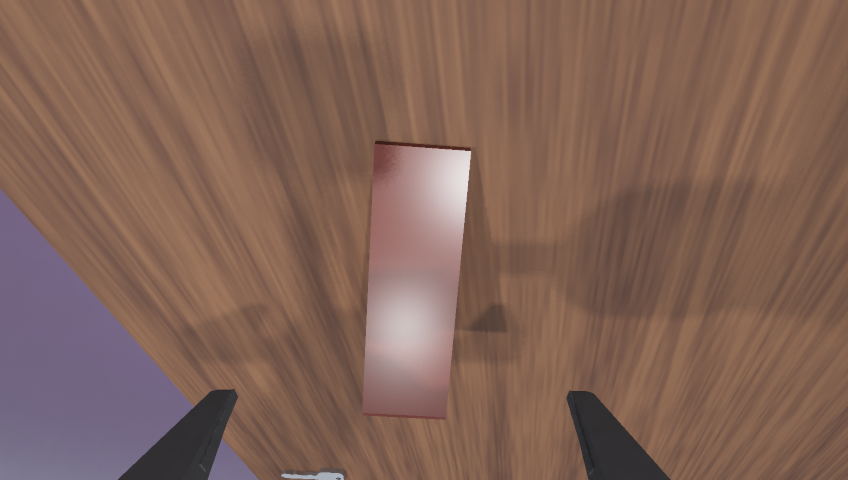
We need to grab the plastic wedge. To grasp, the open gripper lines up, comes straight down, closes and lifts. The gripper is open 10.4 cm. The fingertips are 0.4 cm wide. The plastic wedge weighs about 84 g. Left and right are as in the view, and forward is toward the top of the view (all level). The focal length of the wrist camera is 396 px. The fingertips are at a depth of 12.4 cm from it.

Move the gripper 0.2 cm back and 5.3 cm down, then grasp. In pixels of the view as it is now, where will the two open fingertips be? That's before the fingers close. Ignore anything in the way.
(287, 283) and (533, 282)

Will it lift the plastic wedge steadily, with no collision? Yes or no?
Yes

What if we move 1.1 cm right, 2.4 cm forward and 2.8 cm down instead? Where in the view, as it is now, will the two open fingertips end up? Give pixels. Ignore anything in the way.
(279, 277) and (592, 277)

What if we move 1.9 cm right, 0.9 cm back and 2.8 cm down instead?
(319, 340) and (591, 340)

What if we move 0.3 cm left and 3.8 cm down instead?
(265, 305) and (531, 305)
